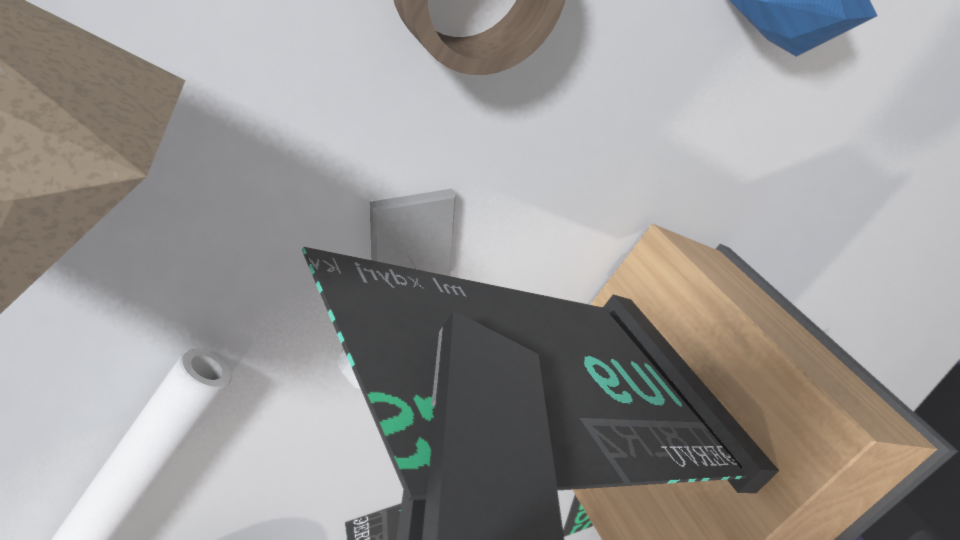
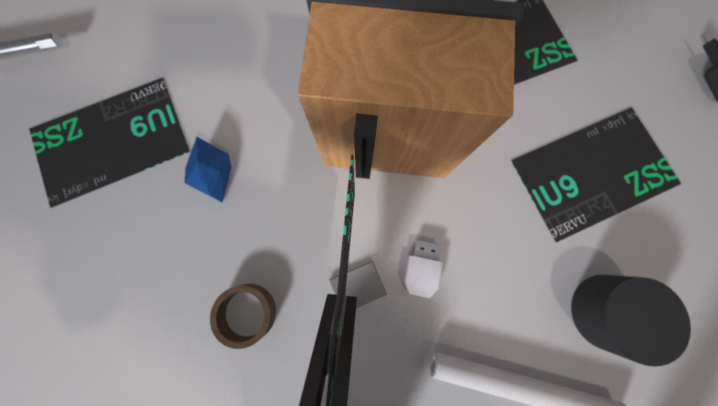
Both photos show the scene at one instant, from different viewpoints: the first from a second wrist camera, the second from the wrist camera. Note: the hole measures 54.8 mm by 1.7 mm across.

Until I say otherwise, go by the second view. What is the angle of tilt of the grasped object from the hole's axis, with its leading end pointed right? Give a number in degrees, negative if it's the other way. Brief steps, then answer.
Leading end at (353, 177)
50 mm back along its center line: (341, 296)
If it were straight, that would be at (339, 296)
The difference has a component of 1.9 px right
At about 2.48 px/mm, that's 1.9 / 2.48 = 0.8 mm
Its tail end leans asin(0.8 / 50) = 1° that way, so its leading end points left
Answer: -1
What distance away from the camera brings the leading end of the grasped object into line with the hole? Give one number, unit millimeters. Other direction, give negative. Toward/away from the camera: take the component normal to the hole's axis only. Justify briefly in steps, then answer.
The second view: leading end at (353, 177), hole at (363, 161)
The first view: leading end at (666, 383), hole at (667, 382)
Let g be the gap along the axis, d the offset away from the second view's camera, and s the offset to the right in the second view
s ≈ -3.7 mm
In the second view it looks 7.4 mm out along the axis: 0.95 g + 0.31 d = 7.4
In the first view it looks 0.4 mm across the axis (down is positive): -0.63 d + 0.78 s = 0.4
Solving: g = 9.5 mm, d = -5.2 mm
Answer: 5.2
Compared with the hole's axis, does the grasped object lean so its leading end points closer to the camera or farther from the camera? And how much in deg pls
Farther, 3 deg
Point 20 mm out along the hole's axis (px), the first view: (617, 373)
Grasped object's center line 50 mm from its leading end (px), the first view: (513, 368)
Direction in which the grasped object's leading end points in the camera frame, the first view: [0.75, 0.17, 0.64]
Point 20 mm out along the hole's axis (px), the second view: (358, 204)
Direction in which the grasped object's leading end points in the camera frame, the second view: [0.09, -0.97, 0.22]
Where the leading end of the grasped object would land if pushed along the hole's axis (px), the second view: (355, 156)
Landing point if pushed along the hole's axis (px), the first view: (689, 387)
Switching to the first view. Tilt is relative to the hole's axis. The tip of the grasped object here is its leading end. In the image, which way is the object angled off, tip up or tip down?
Tip up
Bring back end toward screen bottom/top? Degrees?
Toward screen top, 2°
